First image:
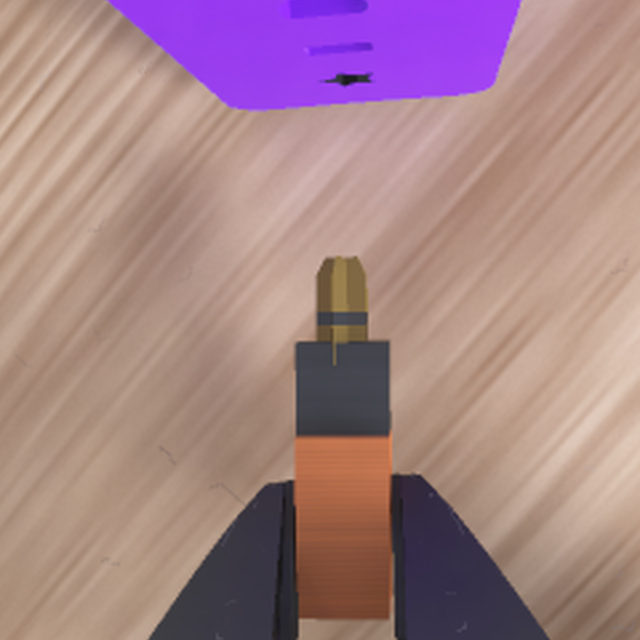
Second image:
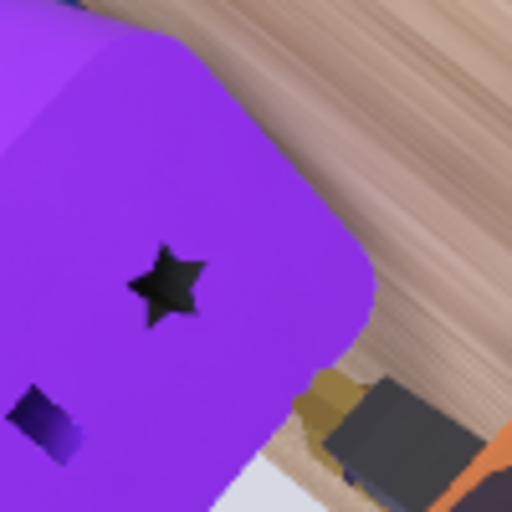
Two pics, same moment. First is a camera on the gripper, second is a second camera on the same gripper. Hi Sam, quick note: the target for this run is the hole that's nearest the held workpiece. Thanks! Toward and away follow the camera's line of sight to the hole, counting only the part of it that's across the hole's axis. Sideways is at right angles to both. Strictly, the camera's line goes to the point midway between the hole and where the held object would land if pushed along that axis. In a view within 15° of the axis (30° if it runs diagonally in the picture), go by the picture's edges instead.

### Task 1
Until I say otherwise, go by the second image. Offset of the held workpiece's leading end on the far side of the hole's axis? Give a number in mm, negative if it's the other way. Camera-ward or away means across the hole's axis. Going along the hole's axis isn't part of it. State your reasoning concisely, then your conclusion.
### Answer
The second image: tip at (316, 399), hole at (168, 286)
The first image: tip at (343, 257), hole at (350, 79)
Let g be the gap along the axis, d the offset away from the second image's camera, and s the offset downward in the second image
s ≈ 1.5 mm
In the second image it looks 14.8 mm out along the axis: 0.51 g + 0.86 d - 0.01 s = 14.8
In the first image it looks 24.3 mm out along the axis: 0.97 g + 0.06 d - 0.23 s = 24.3
Solving: g = 25.3 mm, d = 2.2 mm
Final answer: 2.2
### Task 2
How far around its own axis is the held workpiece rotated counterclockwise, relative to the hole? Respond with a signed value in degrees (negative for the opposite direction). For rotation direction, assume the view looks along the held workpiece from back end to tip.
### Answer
-1
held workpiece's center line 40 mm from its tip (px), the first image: (346, 542)
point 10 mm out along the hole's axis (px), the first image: (354, 148)
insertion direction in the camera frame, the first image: [-0.06, -1.00, -0.05]
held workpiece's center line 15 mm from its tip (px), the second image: (422, 475)
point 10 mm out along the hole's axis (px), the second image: (218, 317)
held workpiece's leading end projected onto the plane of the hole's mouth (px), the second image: (177, 311)
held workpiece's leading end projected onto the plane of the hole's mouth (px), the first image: (331, 79)
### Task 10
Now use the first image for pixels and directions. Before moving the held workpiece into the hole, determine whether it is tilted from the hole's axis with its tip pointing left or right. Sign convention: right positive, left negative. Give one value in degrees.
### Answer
3
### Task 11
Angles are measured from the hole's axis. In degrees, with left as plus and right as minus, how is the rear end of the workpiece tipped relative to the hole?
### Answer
+3°
